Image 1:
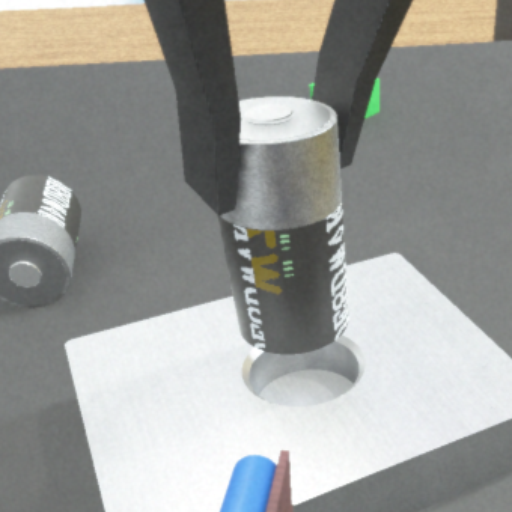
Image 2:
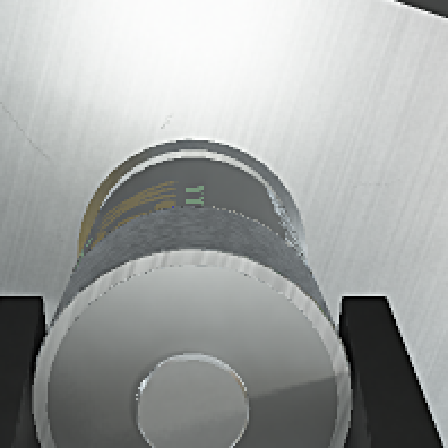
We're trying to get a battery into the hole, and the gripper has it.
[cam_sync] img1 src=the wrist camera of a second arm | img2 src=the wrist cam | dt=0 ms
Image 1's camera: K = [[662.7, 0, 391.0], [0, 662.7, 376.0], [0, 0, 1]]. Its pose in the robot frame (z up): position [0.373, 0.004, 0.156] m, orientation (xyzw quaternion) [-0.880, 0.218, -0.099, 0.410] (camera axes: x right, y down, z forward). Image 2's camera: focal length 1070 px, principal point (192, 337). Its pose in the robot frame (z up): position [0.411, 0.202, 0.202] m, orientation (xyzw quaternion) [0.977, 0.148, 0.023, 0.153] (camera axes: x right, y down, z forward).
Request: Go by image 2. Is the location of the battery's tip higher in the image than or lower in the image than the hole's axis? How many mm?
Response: higher, 2.4 mm

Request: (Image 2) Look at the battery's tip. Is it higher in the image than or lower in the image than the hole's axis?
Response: higher

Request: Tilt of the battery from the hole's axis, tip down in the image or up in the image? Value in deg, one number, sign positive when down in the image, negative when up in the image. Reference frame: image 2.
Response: 0

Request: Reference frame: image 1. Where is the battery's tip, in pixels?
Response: (294, 321)

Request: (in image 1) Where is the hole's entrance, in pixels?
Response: (303, 365)

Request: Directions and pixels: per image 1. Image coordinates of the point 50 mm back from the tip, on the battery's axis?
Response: (274, 161)

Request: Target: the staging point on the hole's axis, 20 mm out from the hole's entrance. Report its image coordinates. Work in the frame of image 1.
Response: (297, 312)

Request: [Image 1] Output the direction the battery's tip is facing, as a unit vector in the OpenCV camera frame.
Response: [0.01, 0.77, 0.64]

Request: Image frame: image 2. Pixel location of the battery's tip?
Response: (192, 262)

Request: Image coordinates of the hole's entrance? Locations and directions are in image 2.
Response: (192, 254)

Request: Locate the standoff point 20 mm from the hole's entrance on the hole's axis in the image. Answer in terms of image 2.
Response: (192, 285)

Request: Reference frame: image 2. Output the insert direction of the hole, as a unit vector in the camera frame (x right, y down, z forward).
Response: [0.00, -0.31, 0.95]

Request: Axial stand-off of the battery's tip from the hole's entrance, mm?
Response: 15.4 mm

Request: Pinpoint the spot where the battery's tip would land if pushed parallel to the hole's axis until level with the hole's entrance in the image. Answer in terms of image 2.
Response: (192, 240)

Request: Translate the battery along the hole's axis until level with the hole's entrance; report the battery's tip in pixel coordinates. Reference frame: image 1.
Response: (299, 361)
